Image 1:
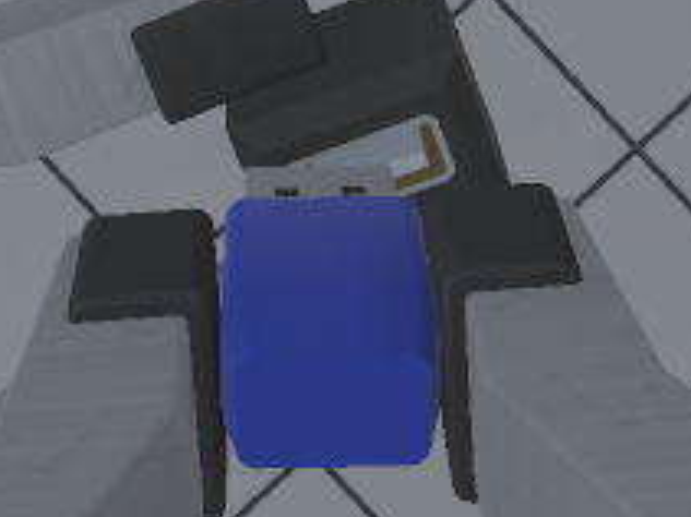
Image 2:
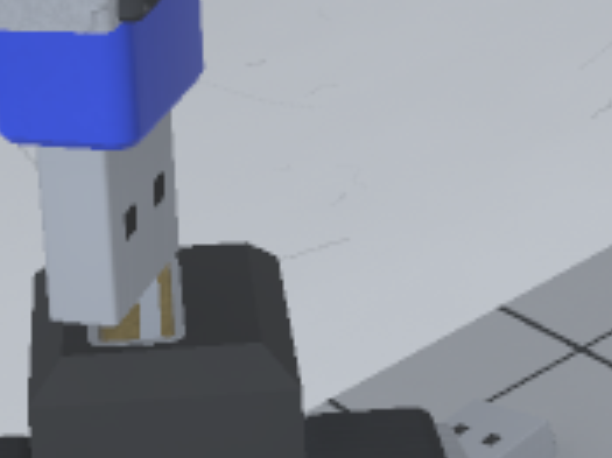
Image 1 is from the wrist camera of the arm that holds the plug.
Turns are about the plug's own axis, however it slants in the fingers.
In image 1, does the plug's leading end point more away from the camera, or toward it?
away
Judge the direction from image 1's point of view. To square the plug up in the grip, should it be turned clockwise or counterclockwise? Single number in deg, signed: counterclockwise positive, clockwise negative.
4
